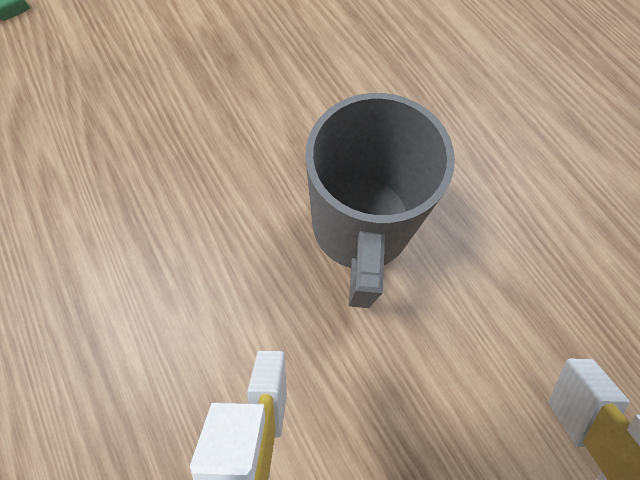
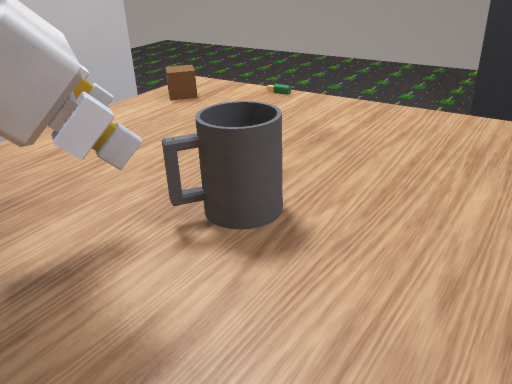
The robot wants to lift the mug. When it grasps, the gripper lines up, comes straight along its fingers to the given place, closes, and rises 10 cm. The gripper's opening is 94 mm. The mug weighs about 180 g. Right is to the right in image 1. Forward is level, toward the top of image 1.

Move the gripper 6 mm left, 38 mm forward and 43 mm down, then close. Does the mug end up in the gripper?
Yes.

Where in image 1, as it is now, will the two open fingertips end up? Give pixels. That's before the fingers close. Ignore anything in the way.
(284, 289) and (474, 294)

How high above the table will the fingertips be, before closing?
52 mm
